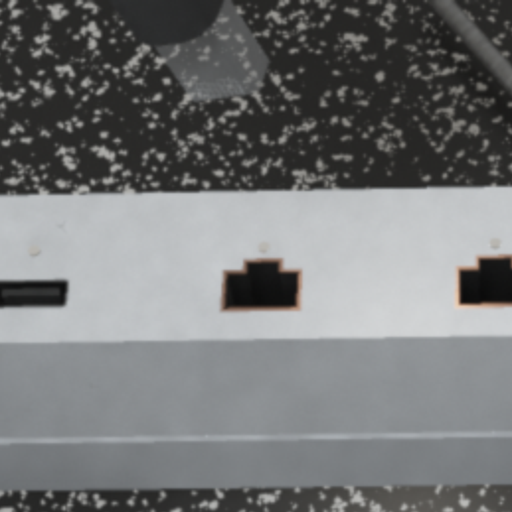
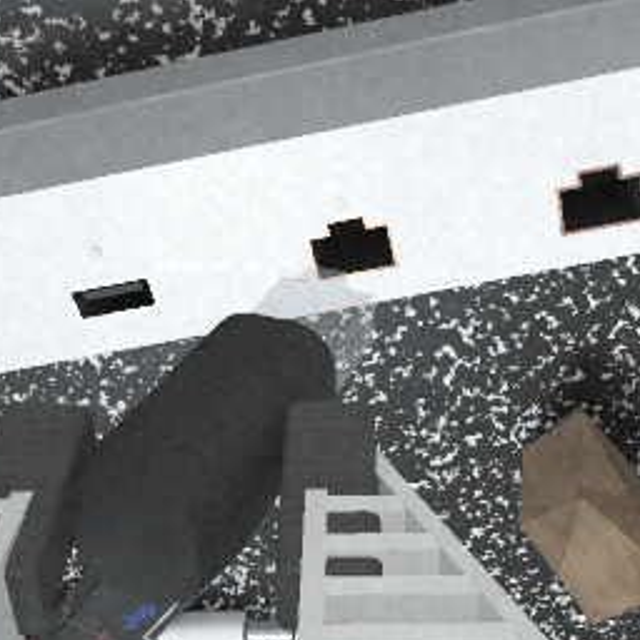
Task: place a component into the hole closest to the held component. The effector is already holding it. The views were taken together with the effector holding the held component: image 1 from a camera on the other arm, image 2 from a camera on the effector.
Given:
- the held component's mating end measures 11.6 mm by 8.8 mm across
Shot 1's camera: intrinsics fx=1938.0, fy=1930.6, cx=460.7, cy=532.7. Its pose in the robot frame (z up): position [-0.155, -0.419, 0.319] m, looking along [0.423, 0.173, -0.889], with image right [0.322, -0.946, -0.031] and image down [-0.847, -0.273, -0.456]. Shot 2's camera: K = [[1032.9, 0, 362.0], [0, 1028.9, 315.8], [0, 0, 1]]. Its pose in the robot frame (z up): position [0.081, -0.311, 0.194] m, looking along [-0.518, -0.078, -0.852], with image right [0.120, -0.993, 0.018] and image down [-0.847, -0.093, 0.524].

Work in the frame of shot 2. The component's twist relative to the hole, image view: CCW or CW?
CW

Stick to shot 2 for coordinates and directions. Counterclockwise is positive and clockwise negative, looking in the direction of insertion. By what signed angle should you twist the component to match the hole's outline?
+12°
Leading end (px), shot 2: (328, 308)
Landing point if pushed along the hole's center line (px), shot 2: (331, 180)

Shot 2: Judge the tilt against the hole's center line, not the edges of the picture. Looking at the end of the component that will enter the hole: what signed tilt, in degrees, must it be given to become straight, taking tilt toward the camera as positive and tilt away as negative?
2°
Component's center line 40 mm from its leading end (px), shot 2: (157, 514)
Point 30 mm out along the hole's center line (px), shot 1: (237, 179)

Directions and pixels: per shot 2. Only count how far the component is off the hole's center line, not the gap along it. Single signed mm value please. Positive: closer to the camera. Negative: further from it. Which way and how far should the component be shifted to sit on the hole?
-12.3

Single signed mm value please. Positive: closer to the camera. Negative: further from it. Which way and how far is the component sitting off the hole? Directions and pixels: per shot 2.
12.3
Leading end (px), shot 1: (232, 82)
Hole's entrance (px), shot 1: (261, 290)

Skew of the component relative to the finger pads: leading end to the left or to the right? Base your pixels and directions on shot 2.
Right
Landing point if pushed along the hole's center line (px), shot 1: (262, 228)

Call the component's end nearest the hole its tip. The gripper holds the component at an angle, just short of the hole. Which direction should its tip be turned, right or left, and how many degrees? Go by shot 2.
Left, 21 degrees

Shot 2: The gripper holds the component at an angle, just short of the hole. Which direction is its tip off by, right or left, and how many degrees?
Right, 21 degrees
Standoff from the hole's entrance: 37.3 mm
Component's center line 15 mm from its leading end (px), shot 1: (184, 11)
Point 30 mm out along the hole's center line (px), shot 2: (354, 359)
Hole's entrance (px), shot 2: (352, 252)
